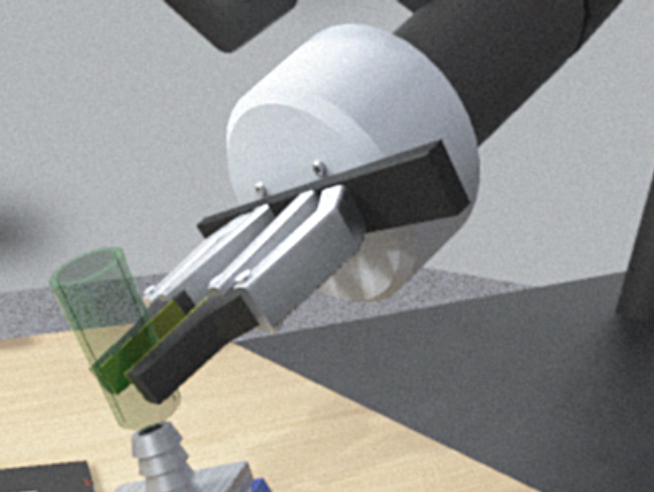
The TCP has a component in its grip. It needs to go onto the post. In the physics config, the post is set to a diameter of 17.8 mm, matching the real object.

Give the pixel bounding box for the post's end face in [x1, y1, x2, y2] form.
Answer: [130, 420, 171, 438]
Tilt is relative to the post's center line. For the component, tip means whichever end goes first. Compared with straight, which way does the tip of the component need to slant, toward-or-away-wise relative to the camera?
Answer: Toward the camera
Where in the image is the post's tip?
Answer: (150, 429)
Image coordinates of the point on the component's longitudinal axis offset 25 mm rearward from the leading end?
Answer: (119, 342)
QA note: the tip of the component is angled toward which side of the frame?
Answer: Right
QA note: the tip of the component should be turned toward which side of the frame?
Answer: Left
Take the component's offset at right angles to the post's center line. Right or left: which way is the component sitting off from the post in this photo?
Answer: right
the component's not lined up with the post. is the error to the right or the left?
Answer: to the right
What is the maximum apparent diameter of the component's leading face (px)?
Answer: 69
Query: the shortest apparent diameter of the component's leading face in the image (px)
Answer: 35
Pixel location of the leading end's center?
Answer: (149, 408)
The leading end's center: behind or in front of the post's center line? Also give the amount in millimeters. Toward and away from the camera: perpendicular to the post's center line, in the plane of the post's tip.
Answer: Unclear from this view: somewhere between 1 mm behind and 11 mm behind. I'd look again from closer, or from another side.
